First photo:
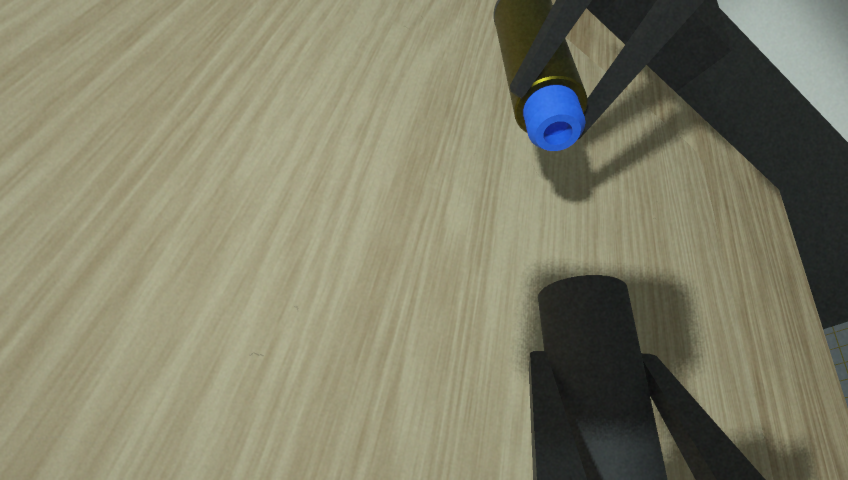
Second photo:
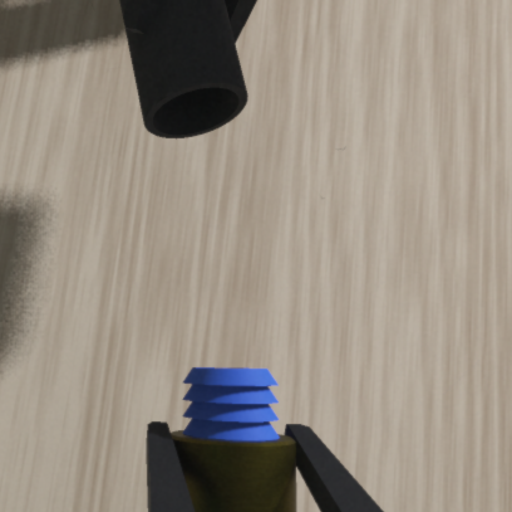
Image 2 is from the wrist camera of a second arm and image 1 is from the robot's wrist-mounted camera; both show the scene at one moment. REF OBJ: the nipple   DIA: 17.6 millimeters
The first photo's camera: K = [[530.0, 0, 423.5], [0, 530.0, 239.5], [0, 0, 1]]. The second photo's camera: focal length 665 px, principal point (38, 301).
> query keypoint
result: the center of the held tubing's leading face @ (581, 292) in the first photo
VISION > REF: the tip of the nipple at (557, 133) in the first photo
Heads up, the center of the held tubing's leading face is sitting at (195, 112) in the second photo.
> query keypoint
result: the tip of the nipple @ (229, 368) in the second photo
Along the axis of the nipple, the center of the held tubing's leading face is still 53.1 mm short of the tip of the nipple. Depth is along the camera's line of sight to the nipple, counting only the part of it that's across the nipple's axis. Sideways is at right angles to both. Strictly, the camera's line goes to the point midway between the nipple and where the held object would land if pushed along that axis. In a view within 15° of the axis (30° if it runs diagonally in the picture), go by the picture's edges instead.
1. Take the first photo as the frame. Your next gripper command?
Tilt the held tubing's back end 4.9° to the right and 12.6° nearer to the camera, pivoting on its leading end. Shift the held tubing 5.1 mm to the right and 7.7 mm nearer to the camera. Then guide it straight on.
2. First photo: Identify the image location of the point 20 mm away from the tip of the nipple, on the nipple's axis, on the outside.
(570, 177)
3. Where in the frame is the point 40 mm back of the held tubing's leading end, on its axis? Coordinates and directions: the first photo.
(609, 464)
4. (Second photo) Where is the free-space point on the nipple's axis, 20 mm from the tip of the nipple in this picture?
(228, 263)
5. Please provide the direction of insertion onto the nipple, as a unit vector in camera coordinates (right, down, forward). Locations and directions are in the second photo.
[-0.02, 1.00, -0.09]
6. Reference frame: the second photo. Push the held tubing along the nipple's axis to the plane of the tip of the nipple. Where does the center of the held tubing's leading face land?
(196, 367)
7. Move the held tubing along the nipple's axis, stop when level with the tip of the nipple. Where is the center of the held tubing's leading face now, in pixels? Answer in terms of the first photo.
(546, 156)
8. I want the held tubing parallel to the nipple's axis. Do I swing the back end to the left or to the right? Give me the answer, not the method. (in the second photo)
Right
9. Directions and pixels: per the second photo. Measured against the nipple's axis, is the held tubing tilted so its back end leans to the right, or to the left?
Left
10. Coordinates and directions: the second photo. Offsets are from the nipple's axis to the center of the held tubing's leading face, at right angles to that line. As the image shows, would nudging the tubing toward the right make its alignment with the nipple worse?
No
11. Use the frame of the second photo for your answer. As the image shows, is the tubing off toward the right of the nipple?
No
